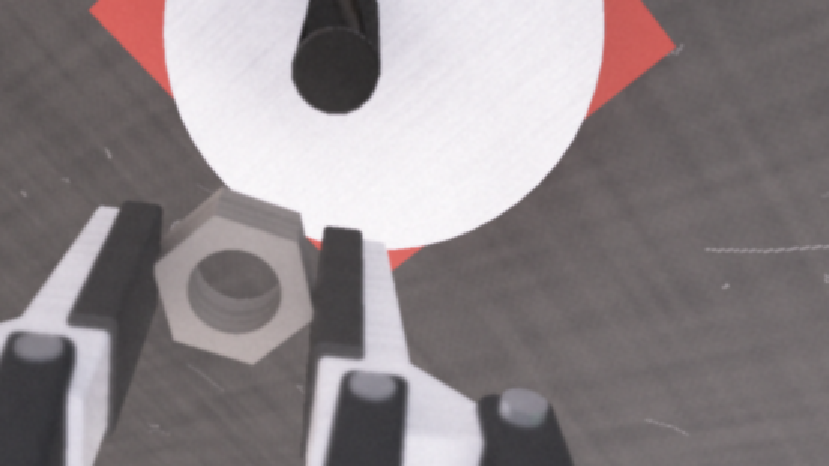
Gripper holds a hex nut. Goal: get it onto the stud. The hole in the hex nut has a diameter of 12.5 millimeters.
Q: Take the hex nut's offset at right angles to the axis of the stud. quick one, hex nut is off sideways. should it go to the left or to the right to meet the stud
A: to the right
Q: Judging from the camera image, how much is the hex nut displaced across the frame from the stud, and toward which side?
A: 7.0 mm toward the left
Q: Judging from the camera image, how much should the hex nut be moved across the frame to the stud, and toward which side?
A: 7.0 mm toward the right
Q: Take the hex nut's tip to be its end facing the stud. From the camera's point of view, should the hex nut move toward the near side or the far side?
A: Toward the near side.
